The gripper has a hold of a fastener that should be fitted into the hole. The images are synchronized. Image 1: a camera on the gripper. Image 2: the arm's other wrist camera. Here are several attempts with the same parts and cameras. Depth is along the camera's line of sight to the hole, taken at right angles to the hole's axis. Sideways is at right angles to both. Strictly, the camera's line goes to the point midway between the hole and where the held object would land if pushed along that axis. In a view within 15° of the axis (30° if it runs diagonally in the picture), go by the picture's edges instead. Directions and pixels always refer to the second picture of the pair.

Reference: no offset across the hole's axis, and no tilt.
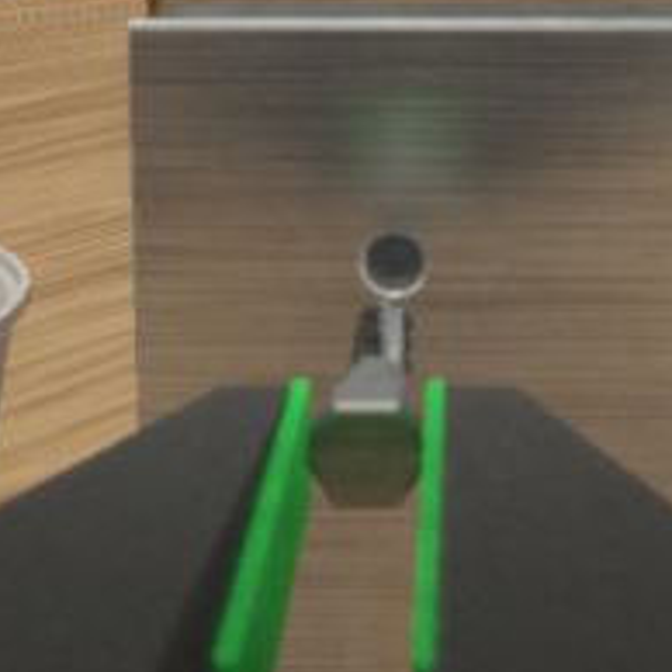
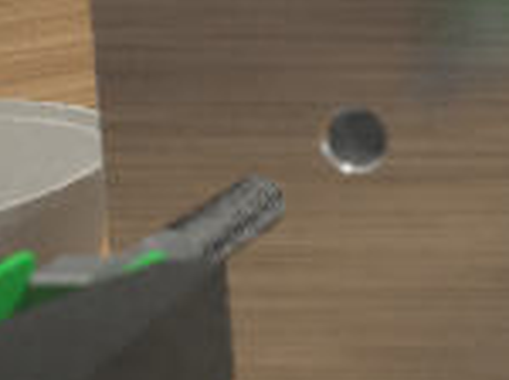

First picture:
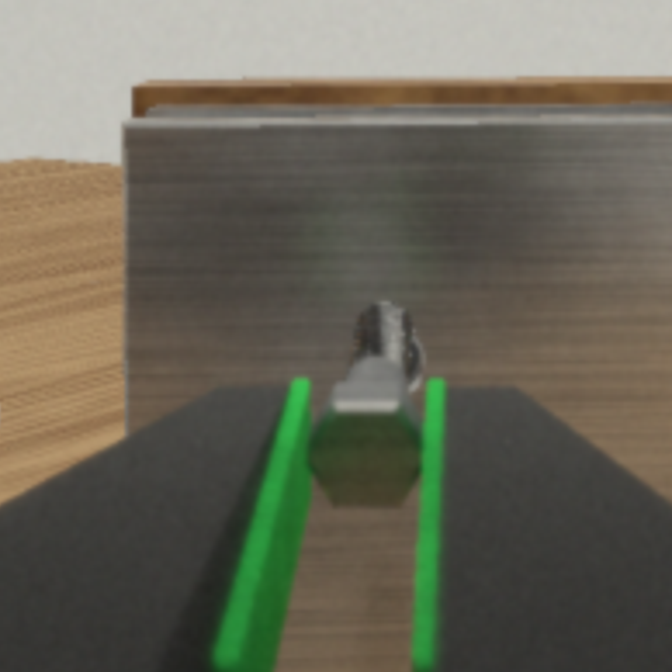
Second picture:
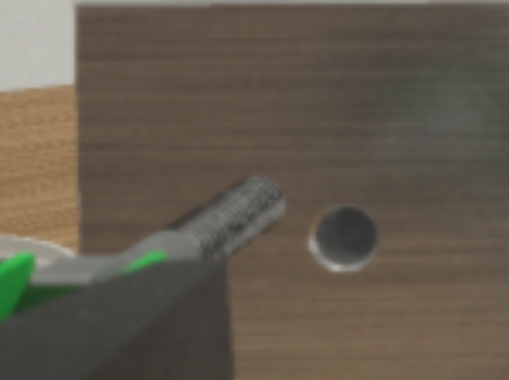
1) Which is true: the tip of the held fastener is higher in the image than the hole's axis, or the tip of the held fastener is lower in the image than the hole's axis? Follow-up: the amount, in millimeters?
6.6 mm higher

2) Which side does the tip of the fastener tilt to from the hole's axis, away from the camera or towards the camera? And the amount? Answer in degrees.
6.1° towards

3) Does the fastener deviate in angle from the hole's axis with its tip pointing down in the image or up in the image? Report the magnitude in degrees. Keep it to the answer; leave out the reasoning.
4.4° up
